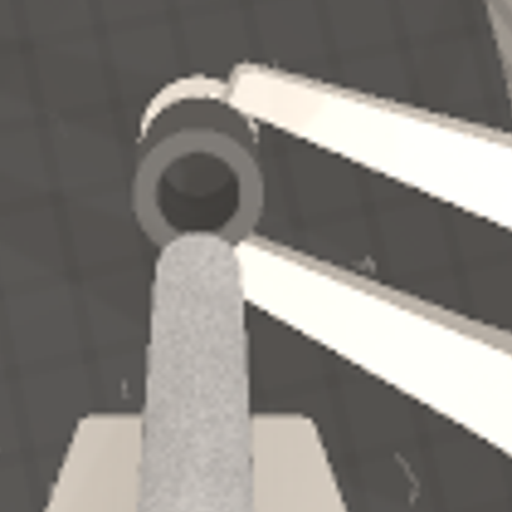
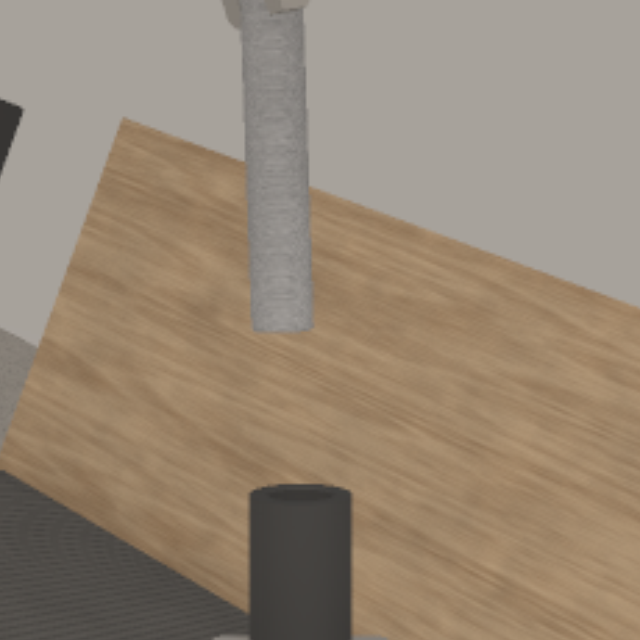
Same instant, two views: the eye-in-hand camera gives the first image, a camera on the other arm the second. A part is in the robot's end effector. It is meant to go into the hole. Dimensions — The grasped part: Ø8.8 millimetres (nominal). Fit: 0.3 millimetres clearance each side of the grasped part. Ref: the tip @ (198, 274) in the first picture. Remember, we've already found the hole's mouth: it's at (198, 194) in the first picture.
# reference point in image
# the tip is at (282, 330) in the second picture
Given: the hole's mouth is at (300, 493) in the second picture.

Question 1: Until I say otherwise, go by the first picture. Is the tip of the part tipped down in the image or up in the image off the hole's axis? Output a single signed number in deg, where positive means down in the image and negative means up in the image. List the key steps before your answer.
Tip at (198, 274)
50 mm back along its center line: (196, 462)
If it were straight, that would be at (198, 440)
The difference has a component of 22.0 px down in the image
At about 12.51 px/mm, that's 22.0 / 12.51 = 1.8 mm
Its rear end leans asin(1.8 / 50) = 2° that way, so its tip points up in the image
Final answer: -2
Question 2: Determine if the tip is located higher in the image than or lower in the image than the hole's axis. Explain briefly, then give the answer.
Tip at (198, 274), hole at (198, 194)
Gap along the axis ≈ 23.6 mm
Pushed straight in, it lands at (198, 219)
Its miss has a component of 25.0 px down in the image
Scale that way ≈ 8.83 px/mm
Offset = 25.0 / 8.83 = 2.8 mm
Final answer: Lower
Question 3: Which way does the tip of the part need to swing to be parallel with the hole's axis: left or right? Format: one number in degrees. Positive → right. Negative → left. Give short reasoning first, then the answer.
Tip at (198, 274)
50 mm back along its center line: (196, 462)
If it were straight, that would be at (198, 440)
The difference has a component of 1.6 px left
At about 12.6 px/mm, that's 1.6 / 12.6 = 0.1 mm
Its rear end leans asin(0.1 / 50) = 0° that way
Final answer: 0
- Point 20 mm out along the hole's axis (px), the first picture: (198, 238)
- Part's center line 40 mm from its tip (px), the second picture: (273, 45)
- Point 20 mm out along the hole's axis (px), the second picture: (300, 354)
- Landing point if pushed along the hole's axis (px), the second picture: (282, 495)
